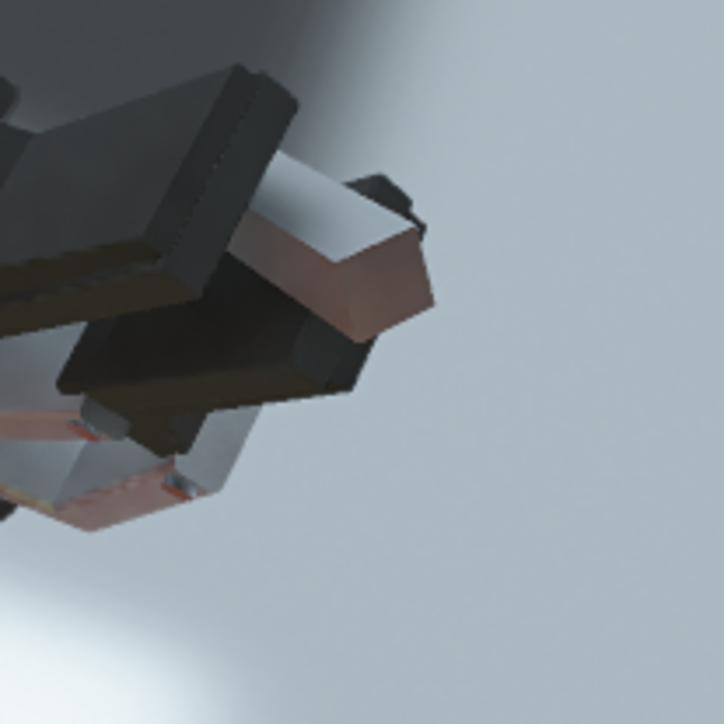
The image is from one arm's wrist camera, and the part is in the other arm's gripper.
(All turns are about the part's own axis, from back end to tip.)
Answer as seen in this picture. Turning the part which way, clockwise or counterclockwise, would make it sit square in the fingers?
Counterclockwise
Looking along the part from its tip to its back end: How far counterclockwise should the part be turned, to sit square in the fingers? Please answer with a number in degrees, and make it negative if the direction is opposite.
32
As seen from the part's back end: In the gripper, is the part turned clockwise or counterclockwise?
Counterclockwise
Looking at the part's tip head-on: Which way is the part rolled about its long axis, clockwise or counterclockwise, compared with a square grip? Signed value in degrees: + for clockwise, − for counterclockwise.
32
